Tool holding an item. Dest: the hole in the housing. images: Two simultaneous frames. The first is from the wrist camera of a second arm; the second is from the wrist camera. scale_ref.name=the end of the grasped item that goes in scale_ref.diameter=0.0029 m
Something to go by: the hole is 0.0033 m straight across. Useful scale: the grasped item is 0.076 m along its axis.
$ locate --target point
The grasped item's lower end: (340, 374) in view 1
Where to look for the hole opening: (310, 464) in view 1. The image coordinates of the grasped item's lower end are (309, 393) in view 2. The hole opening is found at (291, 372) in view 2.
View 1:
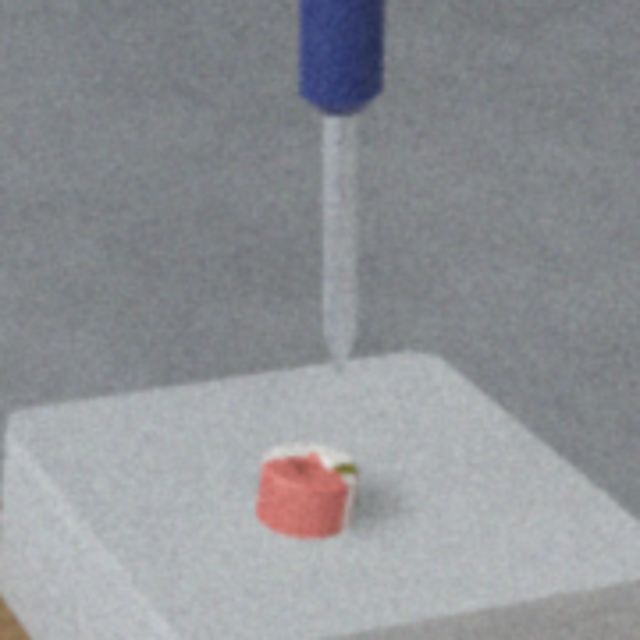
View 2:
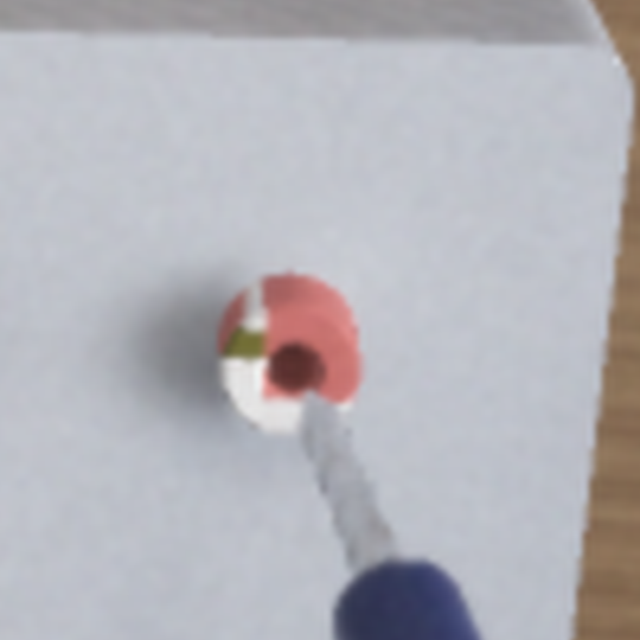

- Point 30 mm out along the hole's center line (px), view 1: (358, 173)
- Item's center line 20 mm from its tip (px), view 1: (341, 171)
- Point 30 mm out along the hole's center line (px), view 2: (310, 573)
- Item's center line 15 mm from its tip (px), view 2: (354, 507)
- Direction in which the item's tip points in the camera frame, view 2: [-0.12, -0.56, 0.82]
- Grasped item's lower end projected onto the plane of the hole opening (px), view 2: (301, 325)
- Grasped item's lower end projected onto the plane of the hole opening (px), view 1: (322, 481)
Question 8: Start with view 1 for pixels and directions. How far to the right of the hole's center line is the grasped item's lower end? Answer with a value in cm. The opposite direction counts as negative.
0.13
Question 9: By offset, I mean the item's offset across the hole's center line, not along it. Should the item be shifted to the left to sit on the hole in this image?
Yes
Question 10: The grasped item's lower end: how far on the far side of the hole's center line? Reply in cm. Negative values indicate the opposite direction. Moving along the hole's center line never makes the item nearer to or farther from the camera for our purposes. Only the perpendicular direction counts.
-0.30
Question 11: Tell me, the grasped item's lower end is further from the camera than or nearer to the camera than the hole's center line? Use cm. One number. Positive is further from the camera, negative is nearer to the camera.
-0.30
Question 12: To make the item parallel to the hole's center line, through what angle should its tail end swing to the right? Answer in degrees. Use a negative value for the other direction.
8
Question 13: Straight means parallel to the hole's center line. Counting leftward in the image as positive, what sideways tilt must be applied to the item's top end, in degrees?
-8°
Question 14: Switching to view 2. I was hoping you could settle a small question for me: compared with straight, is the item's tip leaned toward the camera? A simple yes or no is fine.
Yes
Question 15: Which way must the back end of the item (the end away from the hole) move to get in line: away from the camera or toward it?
Toward it
